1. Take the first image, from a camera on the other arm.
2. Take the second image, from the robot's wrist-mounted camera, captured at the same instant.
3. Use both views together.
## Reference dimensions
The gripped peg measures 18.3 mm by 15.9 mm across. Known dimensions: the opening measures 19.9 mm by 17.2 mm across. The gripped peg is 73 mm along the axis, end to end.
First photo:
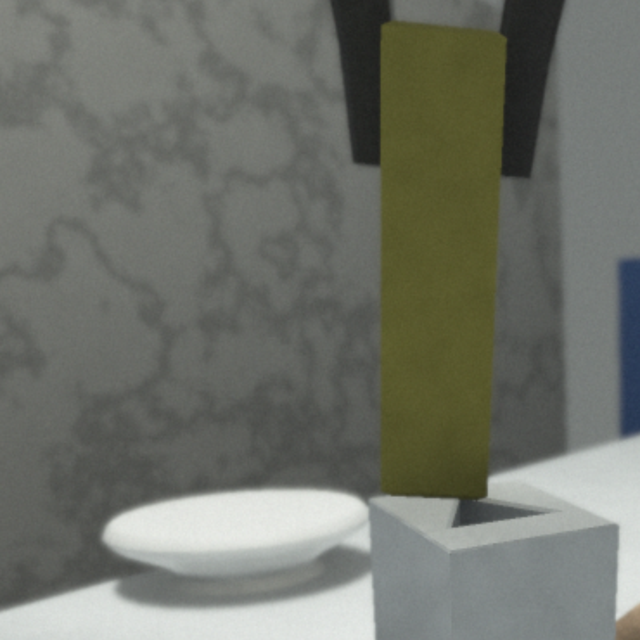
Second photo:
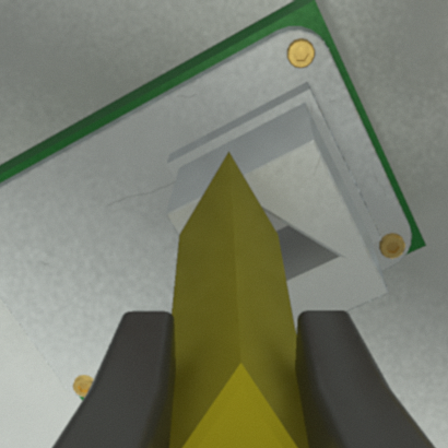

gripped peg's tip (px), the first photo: [436, 491]
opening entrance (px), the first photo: [489, 510]
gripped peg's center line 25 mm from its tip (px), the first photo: [439, 349]
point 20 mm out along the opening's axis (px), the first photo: [488, 391]
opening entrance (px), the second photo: [279, 255]
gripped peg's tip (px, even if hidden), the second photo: [228, 205]
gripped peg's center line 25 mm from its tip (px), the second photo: [231, 262]
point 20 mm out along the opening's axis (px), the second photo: [282, 302]
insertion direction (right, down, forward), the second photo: [0.05, -0.46, 0.89]
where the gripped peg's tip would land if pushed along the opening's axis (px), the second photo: [228, 204]
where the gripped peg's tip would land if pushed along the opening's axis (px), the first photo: [436, 494]

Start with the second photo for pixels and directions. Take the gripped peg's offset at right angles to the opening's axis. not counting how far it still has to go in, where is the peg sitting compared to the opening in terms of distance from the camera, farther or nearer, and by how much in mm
nearer, 10.1 mm

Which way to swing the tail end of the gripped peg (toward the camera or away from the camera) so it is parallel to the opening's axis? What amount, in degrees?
toward, 1°

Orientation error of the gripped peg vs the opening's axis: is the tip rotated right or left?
left

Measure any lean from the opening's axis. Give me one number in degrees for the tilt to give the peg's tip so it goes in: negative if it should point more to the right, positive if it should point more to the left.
-3°

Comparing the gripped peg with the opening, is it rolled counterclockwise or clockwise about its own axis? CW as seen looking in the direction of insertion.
clockwise

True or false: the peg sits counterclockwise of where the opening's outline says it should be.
False.

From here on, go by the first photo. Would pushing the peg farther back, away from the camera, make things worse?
Yes

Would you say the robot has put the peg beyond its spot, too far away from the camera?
Yes
